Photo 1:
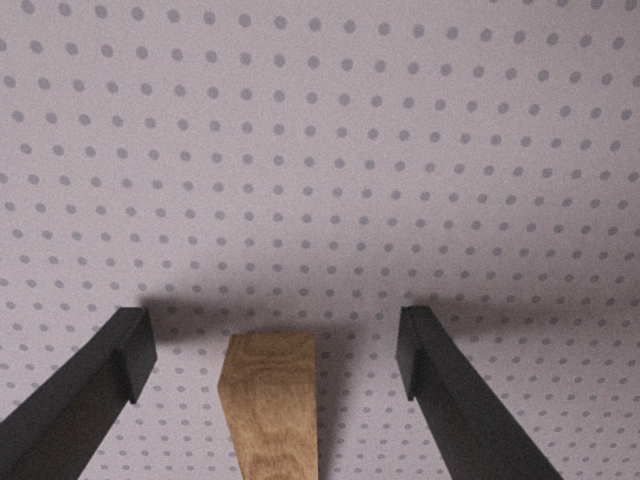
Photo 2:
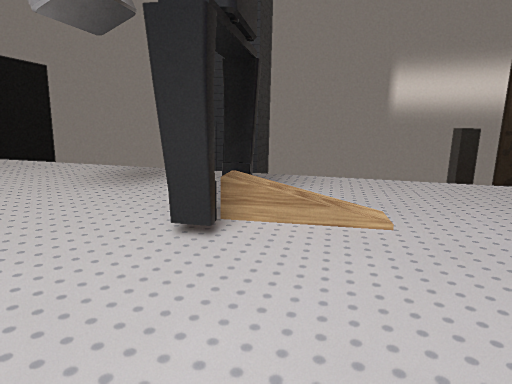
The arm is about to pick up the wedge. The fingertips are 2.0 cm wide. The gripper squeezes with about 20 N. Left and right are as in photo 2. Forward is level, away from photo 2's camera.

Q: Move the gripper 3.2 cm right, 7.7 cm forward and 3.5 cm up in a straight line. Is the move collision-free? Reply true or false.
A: false
